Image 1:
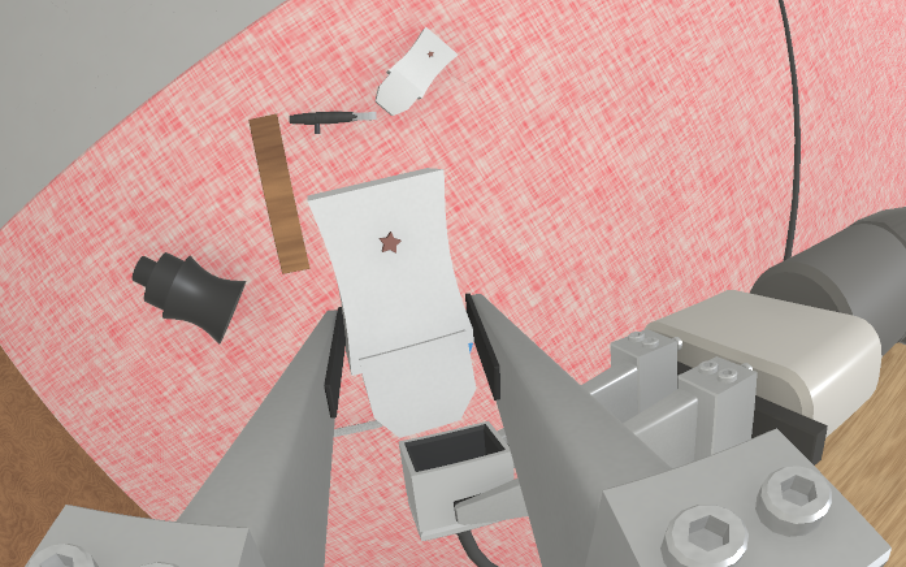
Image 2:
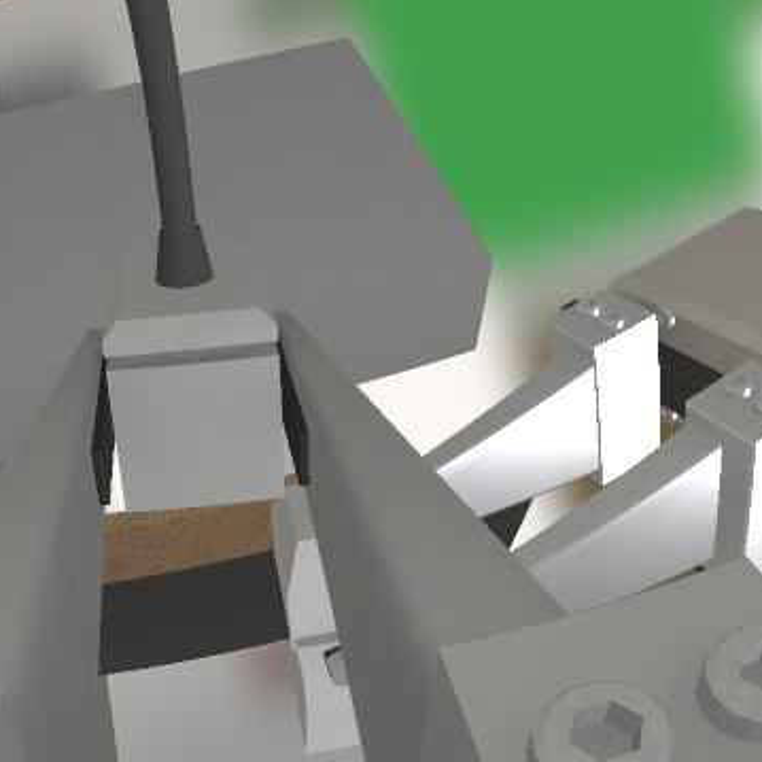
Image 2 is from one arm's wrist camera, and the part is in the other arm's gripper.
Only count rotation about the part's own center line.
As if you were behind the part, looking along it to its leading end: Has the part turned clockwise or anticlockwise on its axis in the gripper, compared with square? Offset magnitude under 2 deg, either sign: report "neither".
anticlockwise

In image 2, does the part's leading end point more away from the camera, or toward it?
toward
